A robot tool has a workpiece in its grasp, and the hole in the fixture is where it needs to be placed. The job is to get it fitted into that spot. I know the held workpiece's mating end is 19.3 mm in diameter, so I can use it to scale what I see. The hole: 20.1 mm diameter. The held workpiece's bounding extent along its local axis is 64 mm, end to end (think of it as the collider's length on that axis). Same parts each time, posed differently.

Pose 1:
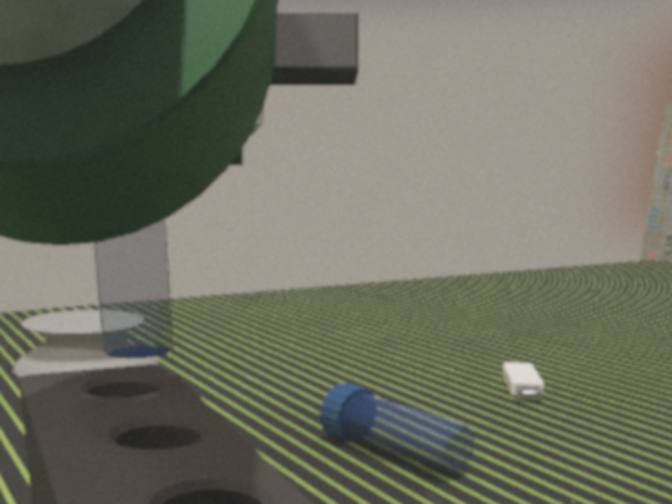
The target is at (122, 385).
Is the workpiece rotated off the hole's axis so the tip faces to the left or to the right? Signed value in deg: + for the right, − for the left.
1
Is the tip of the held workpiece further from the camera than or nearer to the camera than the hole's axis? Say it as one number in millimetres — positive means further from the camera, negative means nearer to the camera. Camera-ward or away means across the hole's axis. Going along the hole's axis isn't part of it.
-1
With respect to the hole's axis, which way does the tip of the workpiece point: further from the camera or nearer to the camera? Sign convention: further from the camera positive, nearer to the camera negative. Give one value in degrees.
-2
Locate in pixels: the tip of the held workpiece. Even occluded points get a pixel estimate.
(138, 352)
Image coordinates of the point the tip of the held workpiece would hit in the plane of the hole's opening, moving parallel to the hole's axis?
(140, 386)

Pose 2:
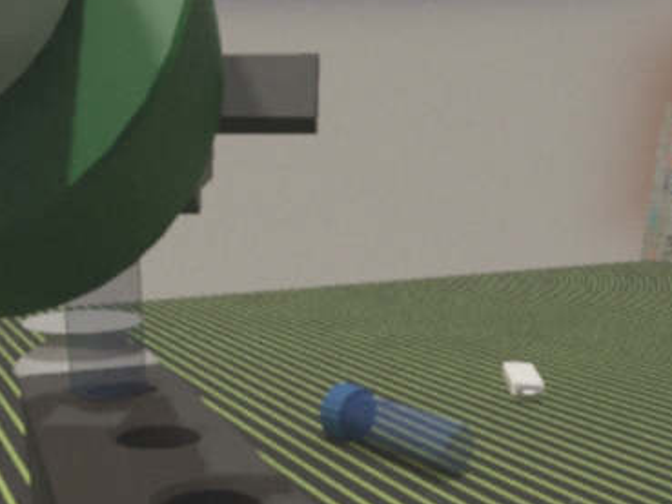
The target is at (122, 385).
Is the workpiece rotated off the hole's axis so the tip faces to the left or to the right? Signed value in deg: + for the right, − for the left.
0
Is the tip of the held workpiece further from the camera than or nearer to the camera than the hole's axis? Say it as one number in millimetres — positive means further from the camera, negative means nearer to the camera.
-15
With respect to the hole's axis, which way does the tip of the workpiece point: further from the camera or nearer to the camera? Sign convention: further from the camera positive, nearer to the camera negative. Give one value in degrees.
2
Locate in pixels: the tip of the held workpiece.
(109, 391)
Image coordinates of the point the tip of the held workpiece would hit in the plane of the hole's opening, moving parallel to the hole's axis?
(110, 402)
